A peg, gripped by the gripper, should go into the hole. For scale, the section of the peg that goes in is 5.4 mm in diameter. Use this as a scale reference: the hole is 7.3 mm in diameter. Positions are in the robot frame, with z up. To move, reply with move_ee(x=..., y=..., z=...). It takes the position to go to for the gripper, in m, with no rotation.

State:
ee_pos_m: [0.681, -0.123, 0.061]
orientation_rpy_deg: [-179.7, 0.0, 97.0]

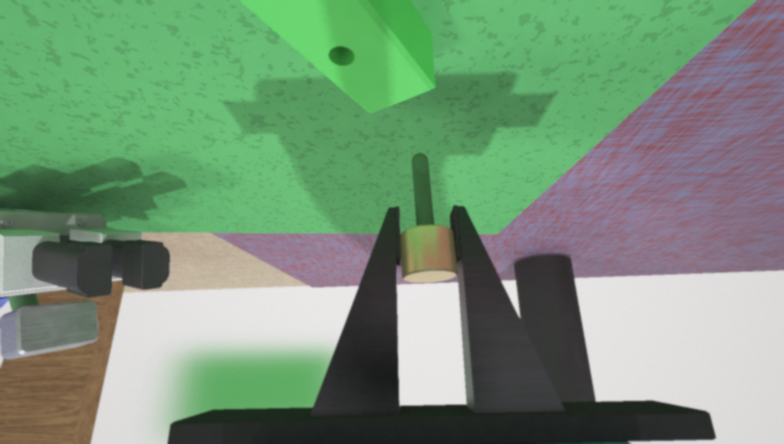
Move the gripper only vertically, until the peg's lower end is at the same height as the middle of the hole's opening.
move_ee(x=0.681, y=-0.123, z=0.043)

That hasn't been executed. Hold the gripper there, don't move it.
move_ee(x=0.681, y=-0.123, z=0.061)
